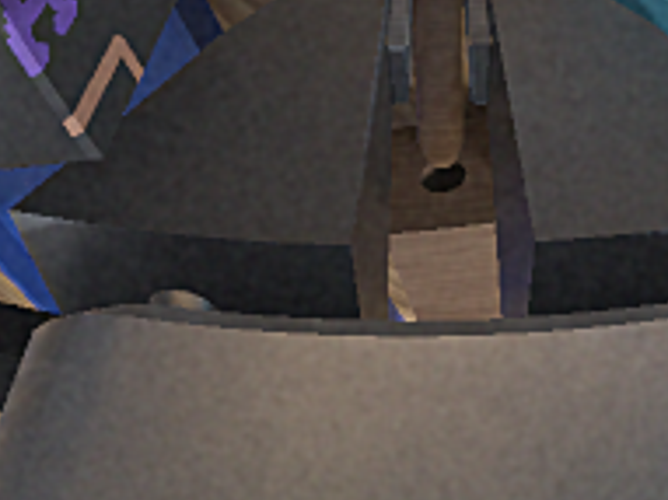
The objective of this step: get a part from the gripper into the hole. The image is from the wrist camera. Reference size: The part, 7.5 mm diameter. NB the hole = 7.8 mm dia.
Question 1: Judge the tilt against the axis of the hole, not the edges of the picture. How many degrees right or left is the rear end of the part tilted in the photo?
10° right.
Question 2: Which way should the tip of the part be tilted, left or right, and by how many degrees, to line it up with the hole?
Right, 10 degrees
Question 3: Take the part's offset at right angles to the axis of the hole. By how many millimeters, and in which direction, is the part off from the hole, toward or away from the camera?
2 mm away from the camera
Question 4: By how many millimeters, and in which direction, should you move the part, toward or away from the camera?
2 mm toward the camera
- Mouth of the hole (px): (443, 176)
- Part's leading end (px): (441, 157)
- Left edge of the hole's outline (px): (420, 181)
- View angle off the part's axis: 44°
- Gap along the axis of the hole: 2 mm
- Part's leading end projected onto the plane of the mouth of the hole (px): (443, 167)
